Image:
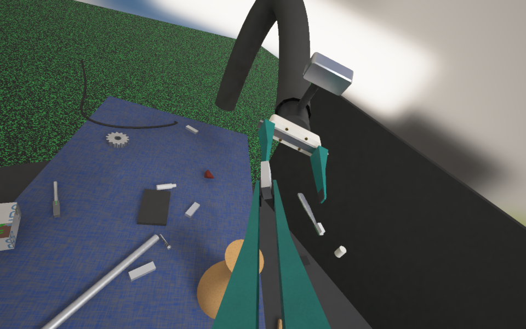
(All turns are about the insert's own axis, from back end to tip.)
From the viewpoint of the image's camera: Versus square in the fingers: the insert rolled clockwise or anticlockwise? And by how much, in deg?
8 degrees anticlockwise

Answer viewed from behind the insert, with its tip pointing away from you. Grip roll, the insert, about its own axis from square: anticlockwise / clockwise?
anticlockwise

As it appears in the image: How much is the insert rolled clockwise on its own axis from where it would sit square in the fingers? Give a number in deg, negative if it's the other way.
-8
